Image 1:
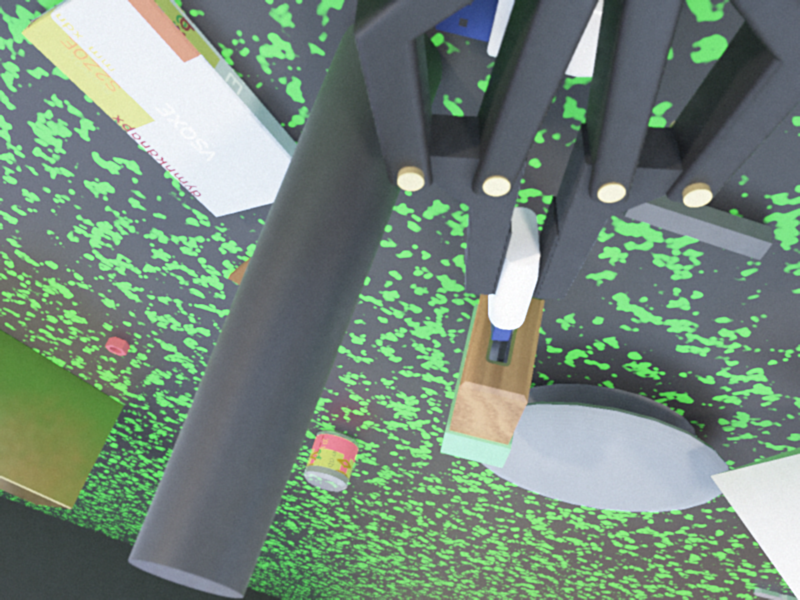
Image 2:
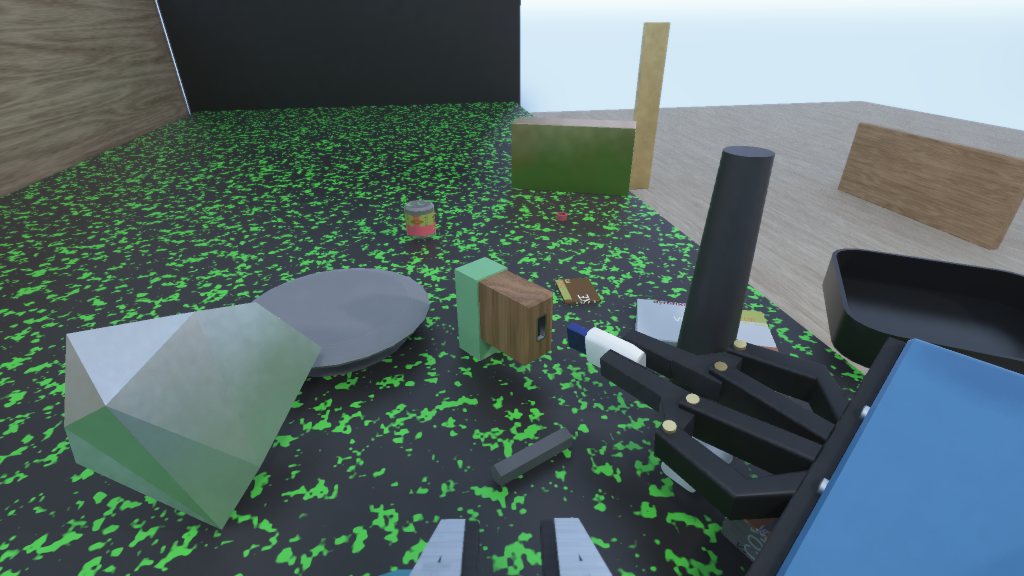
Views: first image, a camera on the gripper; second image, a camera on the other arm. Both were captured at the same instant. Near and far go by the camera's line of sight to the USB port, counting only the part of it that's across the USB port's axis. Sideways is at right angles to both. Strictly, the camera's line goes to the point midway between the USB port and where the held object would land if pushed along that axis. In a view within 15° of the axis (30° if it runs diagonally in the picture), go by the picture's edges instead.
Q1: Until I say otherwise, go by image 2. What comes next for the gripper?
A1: Twist the grasped USB connector 11 degrees clockwise, as seen from its back end. Shift the grasped USB connector 3.8 mm toward the bottom of the picture. Then slide it straight in.
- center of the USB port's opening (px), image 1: [501, 342]
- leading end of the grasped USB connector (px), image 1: [499, 320]
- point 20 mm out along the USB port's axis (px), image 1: [513, 306]
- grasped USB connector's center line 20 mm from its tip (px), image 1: [510, 279]
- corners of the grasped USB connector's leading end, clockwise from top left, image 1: [490, 300], [507, 301], [508, 341], [491, 340]
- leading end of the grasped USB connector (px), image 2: [570, 334]
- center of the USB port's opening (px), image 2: [541, 327]
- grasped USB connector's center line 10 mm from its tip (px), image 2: [587, 342]
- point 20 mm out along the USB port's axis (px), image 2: [573, 345]
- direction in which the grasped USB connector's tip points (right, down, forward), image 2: [-0.70, -0.32, 0.64]
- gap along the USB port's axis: 15.9 mm
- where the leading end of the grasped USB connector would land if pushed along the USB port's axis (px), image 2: [545, 321]
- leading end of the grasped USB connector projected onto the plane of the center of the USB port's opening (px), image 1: [491, 348]
